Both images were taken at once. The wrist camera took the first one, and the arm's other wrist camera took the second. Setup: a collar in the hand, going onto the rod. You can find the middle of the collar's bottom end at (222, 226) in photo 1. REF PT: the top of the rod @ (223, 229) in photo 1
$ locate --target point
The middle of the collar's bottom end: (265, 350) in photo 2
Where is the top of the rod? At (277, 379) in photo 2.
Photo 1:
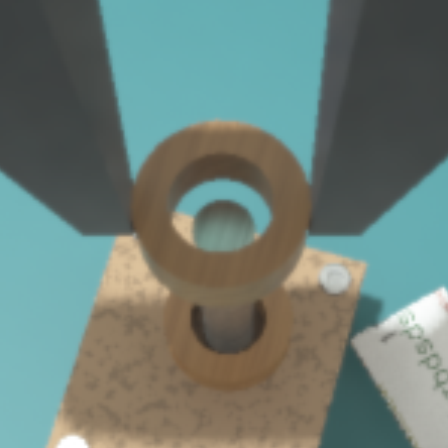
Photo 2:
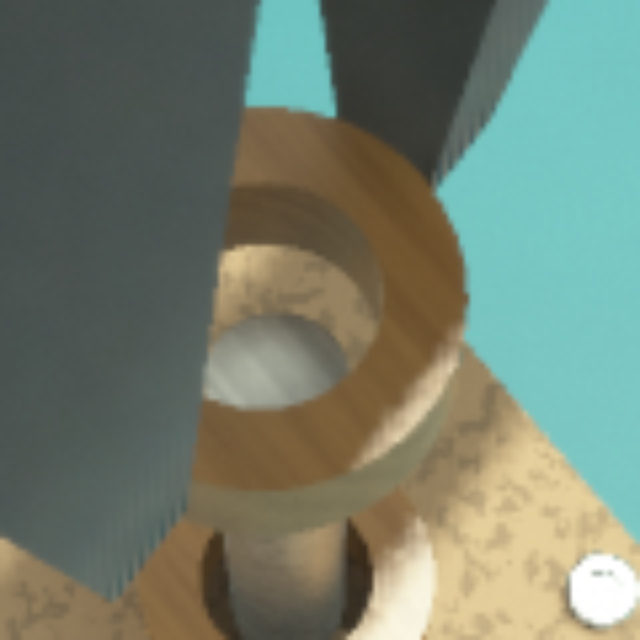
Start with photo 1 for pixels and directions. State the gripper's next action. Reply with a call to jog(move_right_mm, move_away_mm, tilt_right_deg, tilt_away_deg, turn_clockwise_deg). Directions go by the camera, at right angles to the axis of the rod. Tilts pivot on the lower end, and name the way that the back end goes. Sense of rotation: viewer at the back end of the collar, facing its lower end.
jog(0.2, 0.9, 0, 0, 0)
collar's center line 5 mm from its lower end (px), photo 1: (221, 214)
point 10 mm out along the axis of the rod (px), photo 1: (222, 204)
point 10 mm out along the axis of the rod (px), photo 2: (274, 324)
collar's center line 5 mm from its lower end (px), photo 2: (263, 322)
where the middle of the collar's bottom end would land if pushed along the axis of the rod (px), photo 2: (266, 370)
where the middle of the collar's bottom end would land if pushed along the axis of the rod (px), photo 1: (222, 235)
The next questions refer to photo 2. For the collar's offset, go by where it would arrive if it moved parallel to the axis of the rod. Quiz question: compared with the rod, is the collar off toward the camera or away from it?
Away from it
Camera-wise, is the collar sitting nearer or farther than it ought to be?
farther
